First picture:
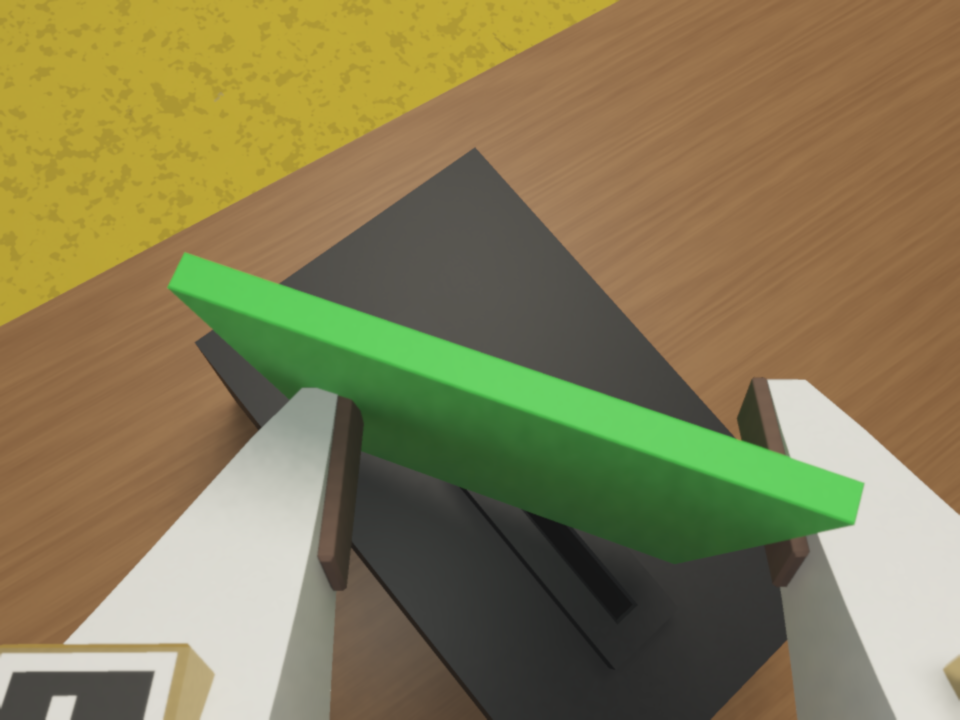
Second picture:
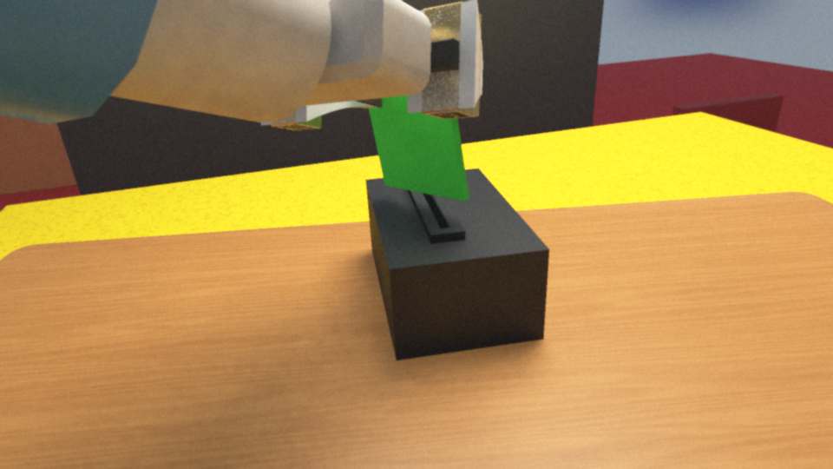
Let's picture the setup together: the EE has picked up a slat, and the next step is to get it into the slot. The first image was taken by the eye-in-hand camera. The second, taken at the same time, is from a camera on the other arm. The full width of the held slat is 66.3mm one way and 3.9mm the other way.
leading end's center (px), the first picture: (503, 491)
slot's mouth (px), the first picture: (511, 476)
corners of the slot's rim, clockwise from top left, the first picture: (395, 354), (412, 341), (633, 604), (617, 619)
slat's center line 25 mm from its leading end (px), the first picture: (503, 471)
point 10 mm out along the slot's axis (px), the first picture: (519, 468)
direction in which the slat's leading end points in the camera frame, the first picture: [0.03, 0.27, 0.96]
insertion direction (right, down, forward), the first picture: [-0.12, 0.28, 0.95]
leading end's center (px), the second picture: (423, 191)
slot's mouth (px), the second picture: (432, 202)
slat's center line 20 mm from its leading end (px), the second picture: (417, 155)
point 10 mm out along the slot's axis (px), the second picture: (431, 185)
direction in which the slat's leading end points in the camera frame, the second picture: [0.18, 0.92, 0.36]
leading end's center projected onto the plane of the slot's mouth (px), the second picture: (424, 204)
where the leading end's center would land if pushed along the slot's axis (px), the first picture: (498, 496)
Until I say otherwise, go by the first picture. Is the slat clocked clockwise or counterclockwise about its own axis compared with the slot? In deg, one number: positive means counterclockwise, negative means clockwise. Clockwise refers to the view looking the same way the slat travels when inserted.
+30
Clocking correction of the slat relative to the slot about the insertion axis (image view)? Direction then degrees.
CW 30 deg
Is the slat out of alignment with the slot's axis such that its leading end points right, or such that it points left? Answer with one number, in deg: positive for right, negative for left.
+8
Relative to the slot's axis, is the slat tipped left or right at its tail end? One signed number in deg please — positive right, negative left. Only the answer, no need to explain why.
-8
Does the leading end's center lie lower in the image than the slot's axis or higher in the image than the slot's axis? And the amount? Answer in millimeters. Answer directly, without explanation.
4 mm lower
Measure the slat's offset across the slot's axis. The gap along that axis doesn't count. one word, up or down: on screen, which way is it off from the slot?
down
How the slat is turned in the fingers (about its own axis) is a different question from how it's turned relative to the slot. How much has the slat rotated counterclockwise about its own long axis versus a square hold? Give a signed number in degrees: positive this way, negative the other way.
-20
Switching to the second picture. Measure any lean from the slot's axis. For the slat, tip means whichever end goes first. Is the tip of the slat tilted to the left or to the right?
The tip is tilted to the right.
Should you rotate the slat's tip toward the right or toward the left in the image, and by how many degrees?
Toward the left, 8°
